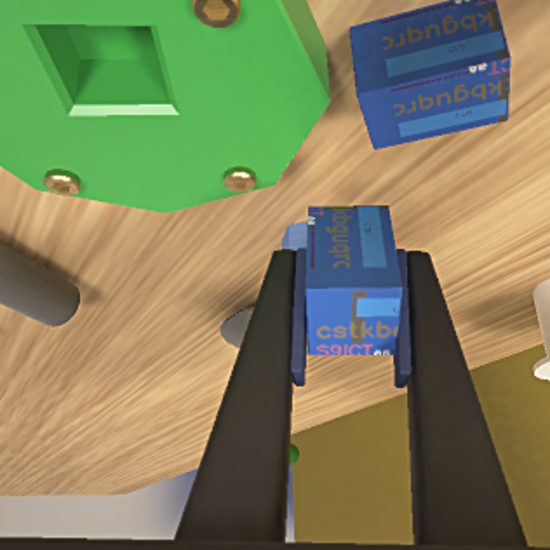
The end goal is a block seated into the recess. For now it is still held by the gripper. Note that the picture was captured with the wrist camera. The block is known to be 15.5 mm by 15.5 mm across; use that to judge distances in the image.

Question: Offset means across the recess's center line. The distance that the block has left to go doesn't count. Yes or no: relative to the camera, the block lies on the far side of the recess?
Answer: Yes
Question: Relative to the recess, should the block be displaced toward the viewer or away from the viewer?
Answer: Toward the viewer
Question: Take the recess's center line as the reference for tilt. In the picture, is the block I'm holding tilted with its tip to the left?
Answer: No
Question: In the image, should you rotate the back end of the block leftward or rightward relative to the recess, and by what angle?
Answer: Rightward, 6°
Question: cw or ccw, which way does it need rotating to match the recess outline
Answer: cw
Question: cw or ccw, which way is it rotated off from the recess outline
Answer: ccw
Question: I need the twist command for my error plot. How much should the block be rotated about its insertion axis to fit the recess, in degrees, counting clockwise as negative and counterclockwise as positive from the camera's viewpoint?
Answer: -3°
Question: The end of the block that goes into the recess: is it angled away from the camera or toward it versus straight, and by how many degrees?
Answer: Away from the camera, 25°
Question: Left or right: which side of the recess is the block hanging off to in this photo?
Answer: right
